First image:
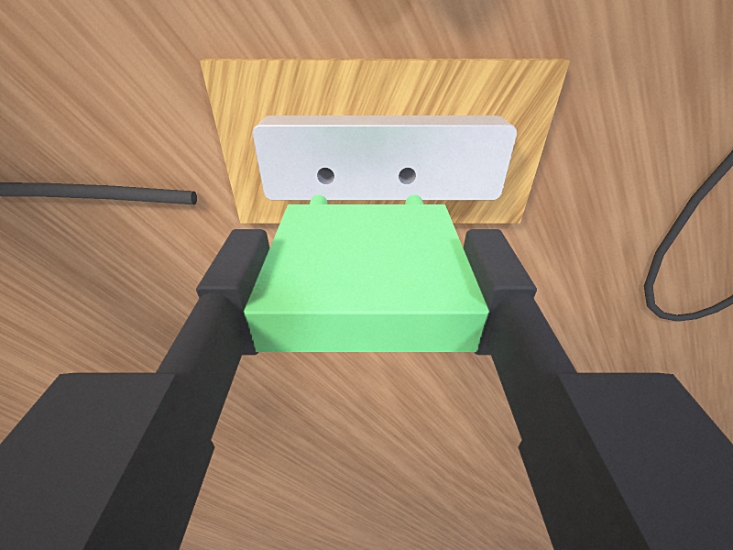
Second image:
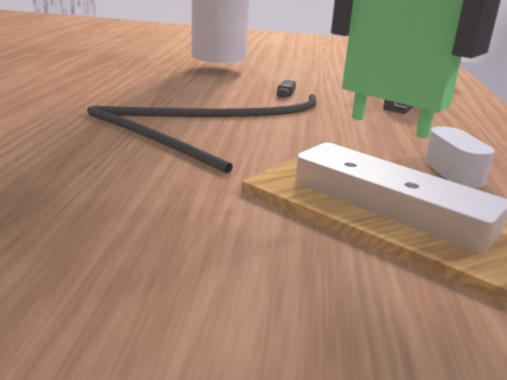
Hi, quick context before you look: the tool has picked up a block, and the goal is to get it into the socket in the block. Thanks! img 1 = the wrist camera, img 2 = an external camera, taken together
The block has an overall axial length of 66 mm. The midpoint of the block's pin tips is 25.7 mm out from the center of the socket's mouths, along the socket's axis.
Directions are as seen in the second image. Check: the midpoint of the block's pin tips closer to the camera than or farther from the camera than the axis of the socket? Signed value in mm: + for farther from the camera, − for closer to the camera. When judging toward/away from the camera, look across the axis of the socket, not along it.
0.0

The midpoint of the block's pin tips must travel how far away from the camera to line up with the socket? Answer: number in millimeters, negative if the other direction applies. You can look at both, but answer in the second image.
0.0

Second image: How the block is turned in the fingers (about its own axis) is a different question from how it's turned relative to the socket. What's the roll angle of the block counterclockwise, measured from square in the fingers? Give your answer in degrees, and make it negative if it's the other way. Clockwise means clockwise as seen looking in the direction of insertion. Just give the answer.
0

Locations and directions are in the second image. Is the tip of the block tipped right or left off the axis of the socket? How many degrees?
0°
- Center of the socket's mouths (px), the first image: [366, 176]
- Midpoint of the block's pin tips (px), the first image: [366, 202]
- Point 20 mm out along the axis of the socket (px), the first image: [366, 195]
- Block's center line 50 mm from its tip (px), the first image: [366, 287]
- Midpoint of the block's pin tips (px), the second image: [388, 127]
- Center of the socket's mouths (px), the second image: [379, 174]
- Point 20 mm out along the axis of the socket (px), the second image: [386, 138]
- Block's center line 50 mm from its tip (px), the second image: [407, 23]
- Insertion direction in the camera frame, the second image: [-0.06, 0.90, 0.43]
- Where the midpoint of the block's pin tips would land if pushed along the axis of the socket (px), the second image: [379, 174]
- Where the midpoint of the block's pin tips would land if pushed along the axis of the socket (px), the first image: [366, 176]
